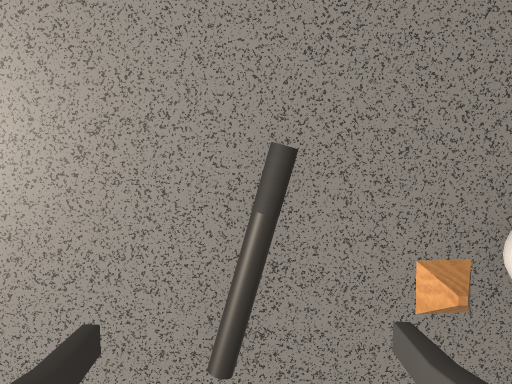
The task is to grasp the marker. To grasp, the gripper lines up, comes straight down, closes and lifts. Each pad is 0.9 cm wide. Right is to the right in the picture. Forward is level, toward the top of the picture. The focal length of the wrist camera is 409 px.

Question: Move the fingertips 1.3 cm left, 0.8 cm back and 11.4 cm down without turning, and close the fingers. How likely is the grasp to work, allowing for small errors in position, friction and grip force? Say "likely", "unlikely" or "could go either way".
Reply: could go either way

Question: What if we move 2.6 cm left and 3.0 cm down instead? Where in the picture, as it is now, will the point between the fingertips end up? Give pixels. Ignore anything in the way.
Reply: (177, 301)

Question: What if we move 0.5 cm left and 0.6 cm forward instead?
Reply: (230, 317)

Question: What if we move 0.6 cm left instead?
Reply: (227, 338)

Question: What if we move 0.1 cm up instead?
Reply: (247, 340)

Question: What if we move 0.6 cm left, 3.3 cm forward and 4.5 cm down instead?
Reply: (233, 207)

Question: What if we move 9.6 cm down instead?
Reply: (247, 254)
